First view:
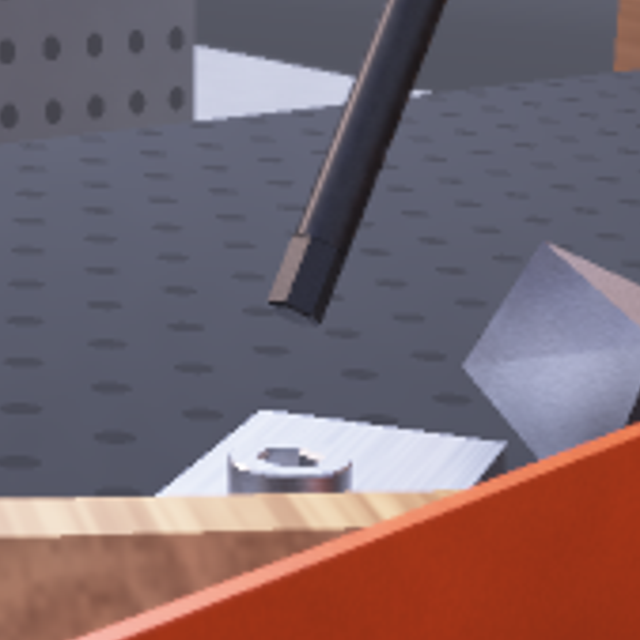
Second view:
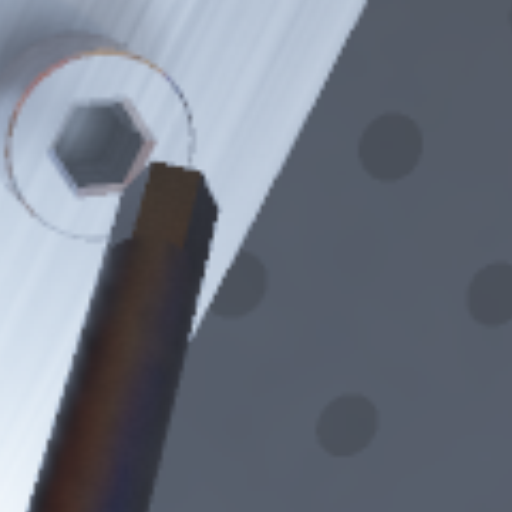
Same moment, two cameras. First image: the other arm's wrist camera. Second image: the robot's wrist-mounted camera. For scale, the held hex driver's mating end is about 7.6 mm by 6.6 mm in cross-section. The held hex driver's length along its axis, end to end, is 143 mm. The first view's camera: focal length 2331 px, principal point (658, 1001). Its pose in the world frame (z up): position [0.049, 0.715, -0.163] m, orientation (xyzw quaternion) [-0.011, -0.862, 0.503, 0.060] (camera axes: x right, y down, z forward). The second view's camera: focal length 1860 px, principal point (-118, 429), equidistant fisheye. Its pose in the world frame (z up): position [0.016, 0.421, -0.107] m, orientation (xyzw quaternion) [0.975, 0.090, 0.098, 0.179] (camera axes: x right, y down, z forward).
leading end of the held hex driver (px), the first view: (292, 316)
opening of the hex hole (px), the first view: (290, 456)
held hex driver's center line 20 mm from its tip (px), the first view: (346, 179)
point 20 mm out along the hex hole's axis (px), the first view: (293, 311)
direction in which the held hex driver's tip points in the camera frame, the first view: [-0.35, 0.94, -0.04]
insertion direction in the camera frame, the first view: [-0.09, 0.87, 0.49]
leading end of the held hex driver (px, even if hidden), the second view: (172, 195)
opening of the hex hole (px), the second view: (102, 147)
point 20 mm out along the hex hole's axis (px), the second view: (171, 206)
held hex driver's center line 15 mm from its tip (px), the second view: (138, 321)
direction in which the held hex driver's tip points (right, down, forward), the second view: [0.27, -0.69, 0.67]
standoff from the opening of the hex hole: 0.019 m
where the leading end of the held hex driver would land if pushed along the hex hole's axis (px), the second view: (103, 139)
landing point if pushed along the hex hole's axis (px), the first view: (290, 458)

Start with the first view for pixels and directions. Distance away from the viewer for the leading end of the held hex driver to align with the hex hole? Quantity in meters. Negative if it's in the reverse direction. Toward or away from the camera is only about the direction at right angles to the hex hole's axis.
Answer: +0.001

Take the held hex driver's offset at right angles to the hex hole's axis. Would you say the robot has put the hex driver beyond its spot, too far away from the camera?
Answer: No

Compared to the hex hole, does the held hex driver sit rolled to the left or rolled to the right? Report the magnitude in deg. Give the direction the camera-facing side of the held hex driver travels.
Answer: 8° left

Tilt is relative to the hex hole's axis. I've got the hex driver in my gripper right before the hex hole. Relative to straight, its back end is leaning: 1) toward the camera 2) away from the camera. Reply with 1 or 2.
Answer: 2

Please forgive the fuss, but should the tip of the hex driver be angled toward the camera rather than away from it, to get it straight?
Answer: No

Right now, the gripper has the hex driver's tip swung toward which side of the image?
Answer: Left

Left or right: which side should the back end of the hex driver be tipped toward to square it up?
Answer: Left

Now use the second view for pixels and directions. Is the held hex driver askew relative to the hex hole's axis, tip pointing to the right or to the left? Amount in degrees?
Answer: 24° right

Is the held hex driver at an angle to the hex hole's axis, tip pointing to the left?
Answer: no

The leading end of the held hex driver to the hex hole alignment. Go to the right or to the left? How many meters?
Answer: 0.000 m
